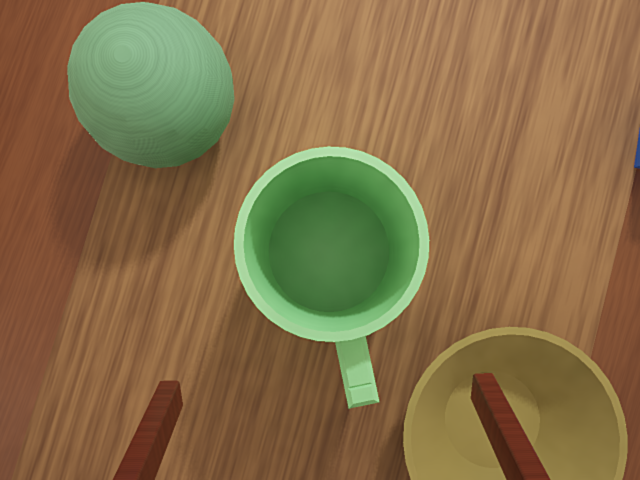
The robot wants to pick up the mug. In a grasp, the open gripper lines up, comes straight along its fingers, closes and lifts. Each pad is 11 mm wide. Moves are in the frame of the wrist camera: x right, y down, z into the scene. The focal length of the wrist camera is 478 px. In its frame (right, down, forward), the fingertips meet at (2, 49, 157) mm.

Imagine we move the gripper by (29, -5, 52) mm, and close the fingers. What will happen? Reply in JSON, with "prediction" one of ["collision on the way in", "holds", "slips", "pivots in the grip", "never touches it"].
{"prediction": "holds"}

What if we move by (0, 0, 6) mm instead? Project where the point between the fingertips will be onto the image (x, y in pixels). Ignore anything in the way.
(326, 384)

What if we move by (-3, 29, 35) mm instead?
(317, 435)

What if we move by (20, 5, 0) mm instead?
(386, 404)

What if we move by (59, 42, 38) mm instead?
(470, 462)

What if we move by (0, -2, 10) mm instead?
(325, 376)

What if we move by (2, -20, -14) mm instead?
(332, 336)

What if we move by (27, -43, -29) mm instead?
(428, 264)
